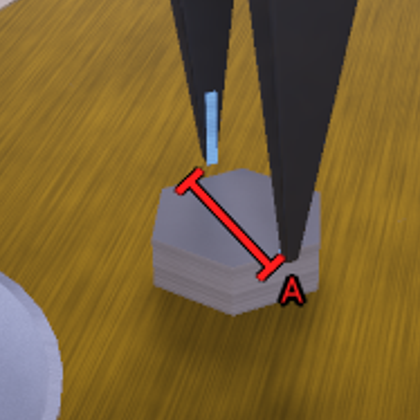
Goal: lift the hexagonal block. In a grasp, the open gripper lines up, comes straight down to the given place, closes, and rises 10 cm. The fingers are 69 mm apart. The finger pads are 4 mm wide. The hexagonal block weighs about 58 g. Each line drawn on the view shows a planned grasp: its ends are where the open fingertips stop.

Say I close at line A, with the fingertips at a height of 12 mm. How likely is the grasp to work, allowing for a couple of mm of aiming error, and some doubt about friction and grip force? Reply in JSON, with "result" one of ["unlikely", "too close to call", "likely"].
{"result": "unlikely"}
